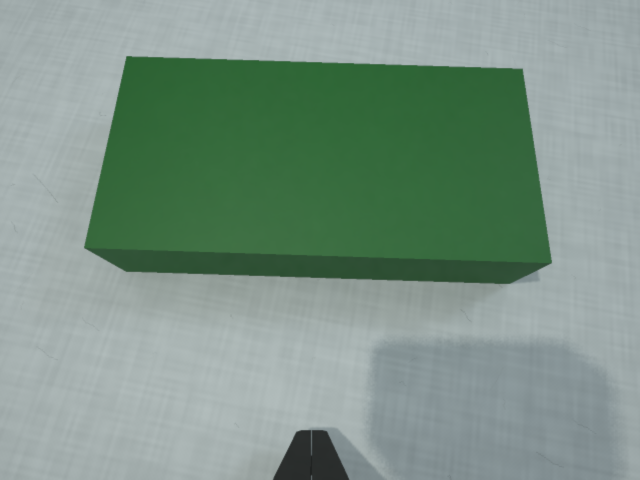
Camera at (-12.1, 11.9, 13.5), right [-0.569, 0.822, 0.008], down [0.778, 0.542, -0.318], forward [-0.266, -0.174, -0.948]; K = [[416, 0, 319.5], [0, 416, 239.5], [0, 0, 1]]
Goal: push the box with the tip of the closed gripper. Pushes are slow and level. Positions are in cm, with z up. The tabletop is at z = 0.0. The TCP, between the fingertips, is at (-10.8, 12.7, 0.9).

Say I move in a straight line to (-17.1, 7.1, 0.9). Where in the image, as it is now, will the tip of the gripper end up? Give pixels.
(282, 167)

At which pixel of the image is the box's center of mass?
(320, 171)

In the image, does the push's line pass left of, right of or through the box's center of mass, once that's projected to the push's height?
Left of it

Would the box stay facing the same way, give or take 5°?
No.
